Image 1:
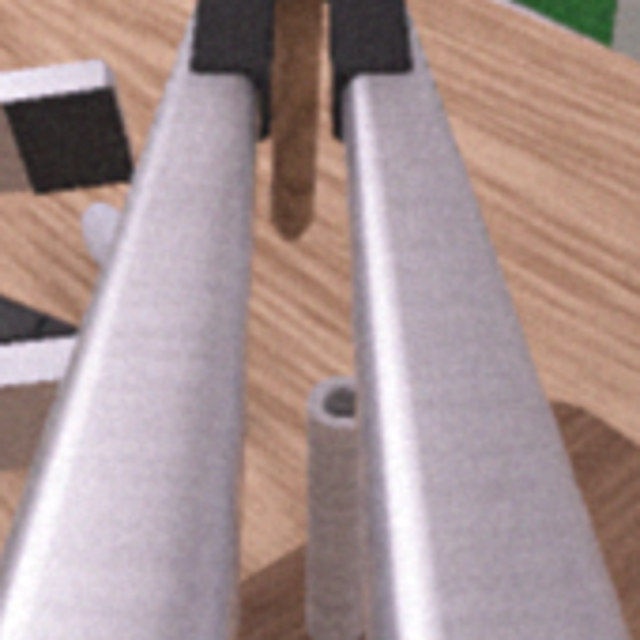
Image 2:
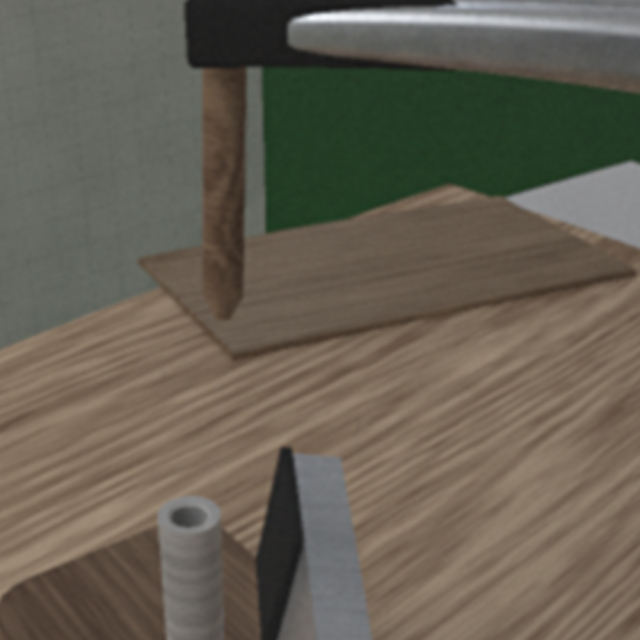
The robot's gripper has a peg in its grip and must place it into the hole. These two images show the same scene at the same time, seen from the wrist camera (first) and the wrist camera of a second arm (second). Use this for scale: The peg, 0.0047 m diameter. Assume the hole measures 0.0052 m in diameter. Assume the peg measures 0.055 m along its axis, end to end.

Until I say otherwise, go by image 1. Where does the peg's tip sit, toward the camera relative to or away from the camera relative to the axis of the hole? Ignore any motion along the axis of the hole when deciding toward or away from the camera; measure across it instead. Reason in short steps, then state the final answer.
Image 1: leading end at [291, 236], hole at [343, 401]
Image 2: leading end at [222, 316], hole at [189, 514]
Let g be the gap along the axis, d the offset away from image 1's camera, and s the offset to the right in image 1
s ≈ -6.1 mm
In image 1 it looks 17.5 mm out along the axis: 0.67 g + 0.74 d + 0.02 s = 17.5
In image 2 it looks 5.2 mm across the axis (right is positive): -0.99 d + 0.16 s = 5.2
Solving: g = 33.2 mm, d = -6.2 mm
Final answer: toward
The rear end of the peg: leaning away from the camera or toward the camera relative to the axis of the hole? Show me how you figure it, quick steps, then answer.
Leading end at [291, 236]
20 mm back along its center line: [296, 86]
If it were straight, that would be at [290, 81]
The difference has a component of 4.8 px toward the camera
At about 5.83 px/mm, that's 4.8 / 5.83 = 0.8 mm
Its rear end leans asin(0.8 / 20) = 2° that way, so its leading end points away from the camera
Final answer: toward
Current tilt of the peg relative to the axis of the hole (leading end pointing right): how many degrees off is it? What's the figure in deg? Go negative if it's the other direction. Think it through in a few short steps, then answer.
Leading end at [291, 236]
20 mm back along its center line: [296, 86]
If it were straight, that would be at [290, 81]
The difference has a component of 6.4 px right
At about 10.33 px/mm, that's 6.4 / 10.33 = 0.6 mm
Its rear end leans asin(0.6 / 20) = 2° that way, so its leading end points left
Final answer: -2
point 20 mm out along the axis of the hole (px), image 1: [346, 287]
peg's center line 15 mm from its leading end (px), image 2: [224, 193]
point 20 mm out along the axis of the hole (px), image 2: [182, 388]
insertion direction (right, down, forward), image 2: [0.07, 0.81, 0.58]
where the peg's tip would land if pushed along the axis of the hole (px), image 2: [229, 543]
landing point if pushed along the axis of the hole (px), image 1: [292, 438]
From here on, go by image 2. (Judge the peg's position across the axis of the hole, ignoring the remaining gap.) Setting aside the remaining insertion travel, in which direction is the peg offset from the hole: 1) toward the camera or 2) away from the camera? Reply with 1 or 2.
1
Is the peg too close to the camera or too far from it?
Too close
